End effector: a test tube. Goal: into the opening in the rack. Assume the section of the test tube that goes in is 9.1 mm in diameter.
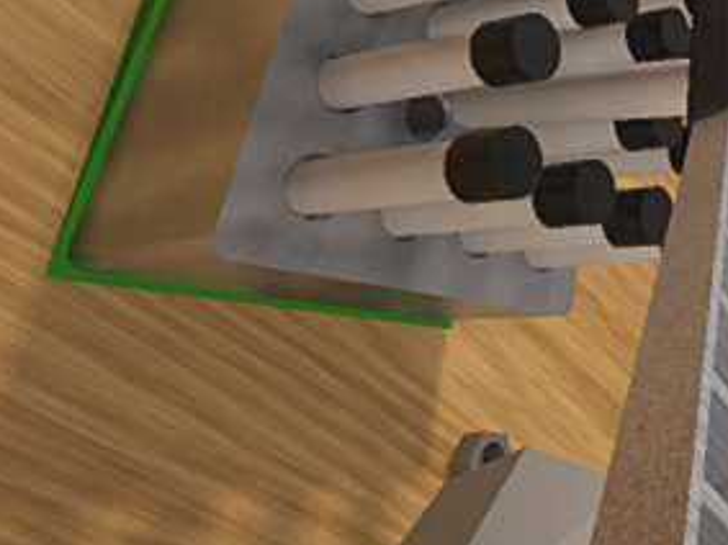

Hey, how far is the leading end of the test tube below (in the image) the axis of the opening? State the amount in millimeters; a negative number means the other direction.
-0.9
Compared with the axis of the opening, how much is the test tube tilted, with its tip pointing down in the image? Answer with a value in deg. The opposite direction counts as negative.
-3
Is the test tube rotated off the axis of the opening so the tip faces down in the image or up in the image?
up
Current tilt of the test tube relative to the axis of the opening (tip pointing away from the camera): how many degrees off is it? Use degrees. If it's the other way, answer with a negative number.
7
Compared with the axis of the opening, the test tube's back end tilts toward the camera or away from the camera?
toward
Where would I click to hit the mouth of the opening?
[428, 115]
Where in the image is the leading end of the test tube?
[468, 104]
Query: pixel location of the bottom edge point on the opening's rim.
[432, 140]
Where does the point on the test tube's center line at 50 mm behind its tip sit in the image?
[674, 88]
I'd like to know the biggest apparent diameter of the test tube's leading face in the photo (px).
43 px
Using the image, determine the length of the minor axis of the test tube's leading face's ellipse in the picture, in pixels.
36 px
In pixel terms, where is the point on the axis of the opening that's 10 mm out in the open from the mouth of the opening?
[467, 109]
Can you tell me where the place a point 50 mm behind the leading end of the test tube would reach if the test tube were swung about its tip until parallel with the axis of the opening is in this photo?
[693, 68]
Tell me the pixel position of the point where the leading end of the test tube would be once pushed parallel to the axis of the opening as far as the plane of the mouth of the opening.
[432, 110]
